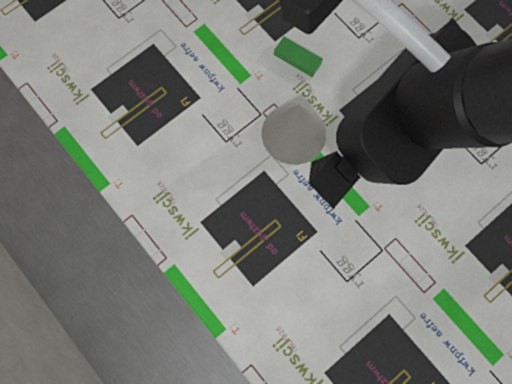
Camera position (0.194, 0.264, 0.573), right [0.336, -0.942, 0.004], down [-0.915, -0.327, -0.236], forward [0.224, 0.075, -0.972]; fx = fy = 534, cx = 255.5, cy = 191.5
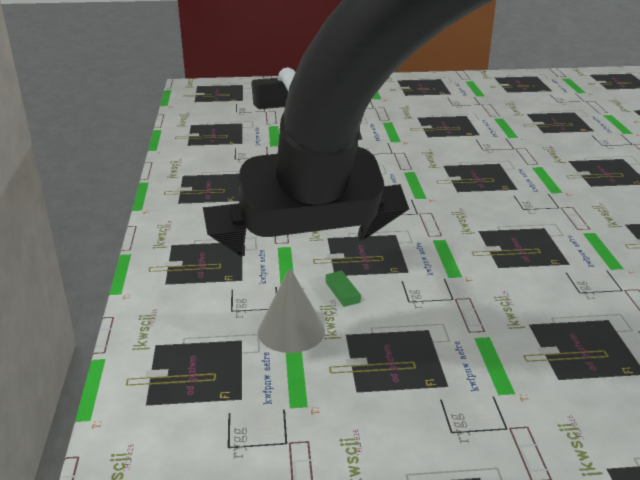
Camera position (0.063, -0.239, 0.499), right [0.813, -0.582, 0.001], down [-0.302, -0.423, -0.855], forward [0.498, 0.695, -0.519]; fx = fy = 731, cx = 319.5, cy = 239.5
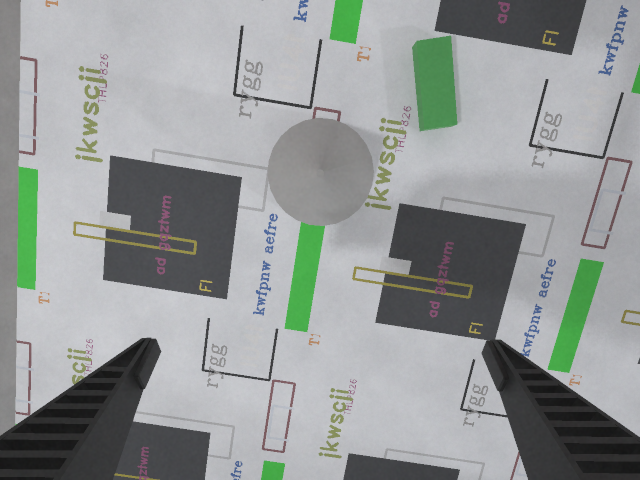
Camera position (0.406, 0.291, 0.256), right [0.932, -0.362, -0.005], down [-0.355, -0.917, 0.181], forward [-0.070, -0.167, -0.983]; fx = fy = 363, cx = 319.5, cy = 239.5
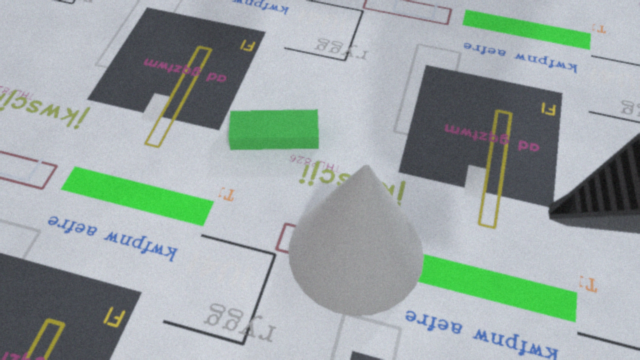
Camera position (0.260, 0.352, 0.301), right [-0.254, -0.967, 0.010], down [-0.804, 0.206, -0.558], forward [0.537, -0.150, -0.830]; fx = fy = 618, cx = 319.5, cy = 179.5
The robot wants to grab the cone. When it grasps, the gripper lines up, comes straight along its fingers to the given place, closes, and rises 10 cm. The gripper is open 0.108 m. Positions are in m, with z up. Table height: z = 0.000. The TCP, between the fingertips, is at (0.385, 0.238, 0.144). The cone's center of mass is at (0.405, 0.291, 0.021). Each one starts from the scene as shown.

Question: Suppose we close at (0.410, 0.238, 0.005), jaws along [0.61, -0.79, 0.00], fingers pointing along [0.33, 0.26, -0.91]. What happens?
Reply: A finger hits the cone on the way in.

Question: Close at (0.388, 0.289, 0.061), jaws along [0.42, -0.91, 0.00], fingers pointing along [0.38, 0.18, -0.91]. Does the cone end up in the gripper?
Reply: No.

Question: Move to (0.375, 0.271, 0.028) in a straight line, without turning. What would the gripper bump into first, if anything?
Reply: Nothing

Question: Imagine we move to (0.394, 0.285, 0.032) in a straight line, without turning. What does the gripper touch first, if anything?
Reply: Nothing
